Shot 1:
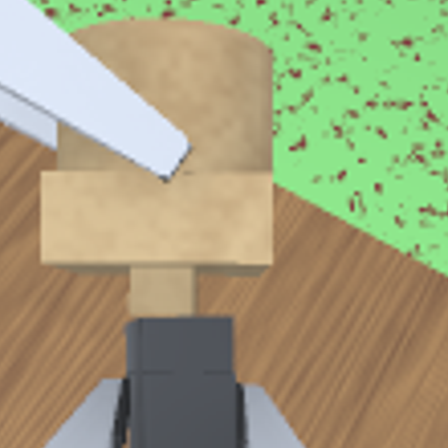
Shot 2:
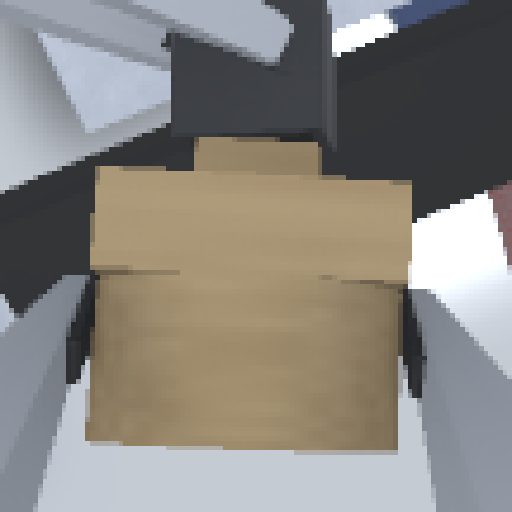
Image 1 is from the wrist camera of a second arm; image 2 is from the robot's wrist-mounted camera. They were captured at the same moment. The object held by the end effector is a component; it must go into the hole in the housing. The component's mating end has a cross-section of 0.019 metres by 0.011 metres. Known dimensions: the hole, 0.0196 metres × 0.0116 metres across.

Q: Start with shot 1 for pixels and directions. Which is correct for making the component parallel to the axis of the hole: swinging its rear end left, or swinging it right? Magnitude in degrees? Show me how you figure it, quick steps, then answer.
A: Tip at (164, 316)
30 mm back along its center line: (165, 149)
If it were straight, that would be at (160, 151)
The difference has a component of 5.7 px right
At about 5.56 px/mm, that's 5.7 / 5.56 = 1.0 mm
Its rear end leans asin(1.0 / 30) = 2° that way, so its tip points left
Answer: left, 2°
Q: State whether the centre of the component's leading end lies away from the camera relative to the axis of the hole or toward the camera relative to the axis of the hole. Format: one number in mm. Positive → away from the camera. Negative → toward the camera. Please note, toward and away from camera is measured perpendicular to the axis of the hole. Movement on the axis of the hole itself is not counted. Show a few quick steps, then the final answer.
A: Shot 1: tip at (164, 316), hole at (176, 320)
Shot 2: tip at (258, 148), hole at (255, 146)
Let g be the gap along the axis, d the offset away from shot 1's camera, and s the offset to the right in shot 1
s ≈ -2.0 mm
In shot 1 it looks 0.8 mm out along the axis: 1.0 g - 0.05 d = 0.8
In shot 2 it looks 0.5 mm across the axis (right is positive): 1.0 d + 0.04 s = 0.5
Solving: g = 0.8 mm, d = 0.6 mm
Answer: 0.6
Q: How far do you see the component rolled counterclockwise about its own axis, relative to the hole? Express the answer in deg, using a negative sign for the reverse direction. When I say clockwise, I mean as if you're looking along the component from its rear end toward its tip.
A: -12
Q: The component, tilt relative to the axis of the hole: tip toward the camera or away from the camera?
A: away
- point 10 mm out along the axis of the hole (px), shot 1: (174, 264)
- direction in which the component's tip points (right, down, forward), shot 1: [-0.01, 1.00, 0.00]
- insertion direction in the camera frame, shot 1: [0.03, 1.00, -0.05]
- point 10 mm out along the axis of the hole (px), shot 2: (255, 207)
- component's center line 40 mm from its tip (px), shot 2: (245, 404)
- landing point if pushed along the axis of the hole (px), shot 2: (258, 143)
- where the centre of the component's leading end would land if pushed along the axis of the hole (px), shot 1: (165, 320)
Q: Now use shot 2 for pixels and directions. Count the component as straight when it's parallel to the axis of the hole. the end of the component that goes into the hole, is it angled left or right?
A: right
